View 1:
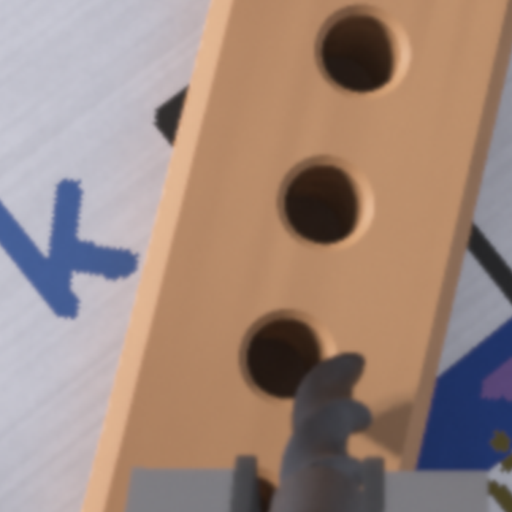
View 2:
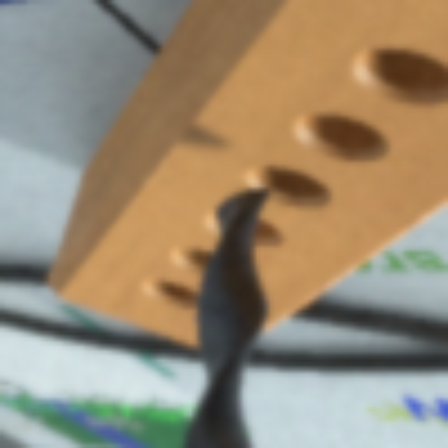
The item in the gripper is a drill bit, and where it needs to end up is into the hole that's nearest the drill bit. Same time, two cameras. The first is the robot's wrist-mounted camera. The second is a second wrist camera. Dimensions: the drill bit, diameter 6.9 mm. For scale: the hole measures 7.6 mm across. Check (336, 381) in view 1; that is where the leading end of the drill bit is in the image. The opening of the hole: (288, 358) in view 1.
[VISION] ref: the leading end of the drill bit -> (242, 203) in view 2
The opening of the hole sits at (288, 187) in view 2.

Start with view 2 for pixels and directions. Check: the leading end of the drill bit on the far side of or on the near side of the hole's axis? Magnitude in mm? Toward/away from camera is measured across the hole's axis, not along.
2 mm to the near side
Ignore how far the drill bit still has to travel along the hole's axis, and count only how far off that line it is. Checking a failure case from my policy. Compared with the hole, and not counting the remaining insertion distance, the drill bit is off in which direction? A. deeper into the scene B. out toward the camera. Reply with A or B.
B
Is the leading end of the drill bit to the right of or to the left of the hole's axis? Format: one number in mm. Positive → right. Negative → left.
-4
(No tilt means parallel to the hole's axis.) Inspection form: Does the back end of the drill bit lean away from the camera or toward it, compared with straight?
The back end leans 19° toward the camera.
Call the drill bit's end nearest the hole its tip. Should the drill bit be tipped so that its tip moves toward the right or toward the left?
Its tip should move toward the right.
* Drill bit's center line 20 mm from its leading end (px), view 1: (328, 439)
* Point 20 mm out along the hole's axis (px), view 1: (314, 333)
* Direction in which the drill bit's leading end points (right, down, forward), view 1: [0.02, -0.21, 0.98]
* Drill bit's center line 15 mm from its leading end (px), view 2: (231, 325)
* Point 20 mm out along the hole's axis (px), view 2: (237, 371)
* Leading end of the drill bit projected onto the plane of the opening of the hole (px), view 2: (252, 167)
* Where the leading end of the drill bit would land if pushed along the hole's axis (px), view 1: (331, 385)
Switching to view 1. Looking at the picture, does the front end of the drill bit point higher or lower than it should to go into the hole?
higher
